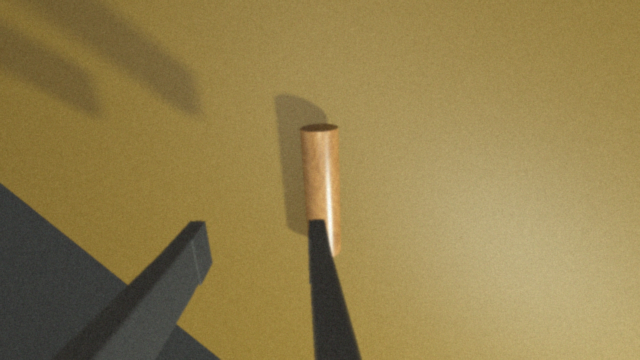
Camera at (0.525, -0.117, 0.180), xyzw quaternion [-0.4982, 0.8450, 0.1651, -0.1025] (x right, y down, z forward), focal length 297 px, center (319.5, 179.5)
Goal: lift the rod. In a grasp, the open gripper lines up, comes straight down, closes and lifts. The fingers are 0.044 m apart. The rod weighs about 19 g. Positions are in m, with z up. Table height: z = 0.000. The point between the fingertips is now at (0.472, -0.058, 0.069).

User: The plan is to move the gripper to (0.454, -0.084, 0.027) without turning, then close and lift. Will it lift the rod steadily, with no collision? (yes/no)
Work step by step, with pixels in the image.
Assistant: Open fingertips: (288, 205) and (364, 204)
Their height above the table: 0.027 m
Way in: clear.
Between the pads: nothing. They close 0.004 m short of it.
Answer: no

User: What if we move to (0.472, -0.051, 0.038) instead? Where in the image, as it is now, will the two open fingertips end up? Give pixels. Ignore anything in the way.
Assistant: (217, 214) and (299, 213)

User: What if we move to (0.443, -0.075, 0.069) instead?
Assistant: (277, 273) and (372, 271)

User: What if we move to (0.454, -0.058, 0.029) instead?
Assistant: (251, 226) and (326, 225)
